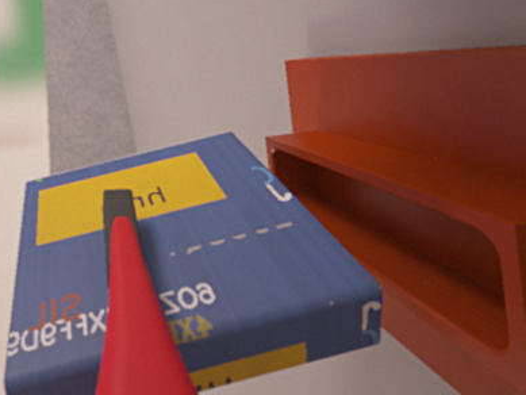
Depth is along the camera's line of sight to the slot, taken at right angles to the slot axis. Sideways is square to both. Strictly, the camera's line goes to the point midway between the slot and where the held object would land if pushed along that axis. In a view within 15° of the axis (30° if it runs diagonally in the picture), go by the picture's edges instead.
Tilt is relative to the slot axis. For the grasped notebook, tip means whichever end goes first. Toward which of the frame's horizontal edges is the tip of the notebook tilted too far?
Toward the top edge
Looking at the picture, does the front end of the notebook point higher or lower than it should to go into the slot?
higher
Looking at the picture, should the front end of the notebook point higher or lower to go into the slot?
lower
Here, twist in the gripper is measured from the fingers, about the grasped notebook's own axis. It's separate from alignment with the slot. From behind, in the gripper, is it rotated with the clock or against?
against
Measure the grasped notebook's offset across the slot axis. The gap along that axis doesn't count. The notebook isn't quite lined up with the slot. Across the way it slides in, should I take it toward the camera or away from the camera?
toward
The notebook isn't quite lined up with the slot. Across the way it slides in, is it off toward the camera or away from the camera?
away
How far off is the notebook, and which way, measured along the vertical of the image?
3.6 mm toward the top
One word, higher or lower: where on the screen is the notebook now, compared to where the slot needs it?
higher
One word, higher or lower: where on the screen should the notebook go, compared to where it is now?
lower
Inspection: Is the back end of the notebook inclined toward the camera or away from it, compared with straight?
The back end is inclined 3.1° away from the camera.
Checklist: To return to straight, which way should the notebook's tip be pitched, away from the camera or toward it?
The tip should be pitched 3.1° away from the camera.
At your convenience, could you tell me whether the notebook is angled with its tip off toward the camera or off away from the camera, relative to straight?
Toward
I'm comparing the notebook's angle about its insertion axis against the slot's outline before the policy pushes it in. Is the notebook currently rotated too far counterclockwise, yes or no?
No.
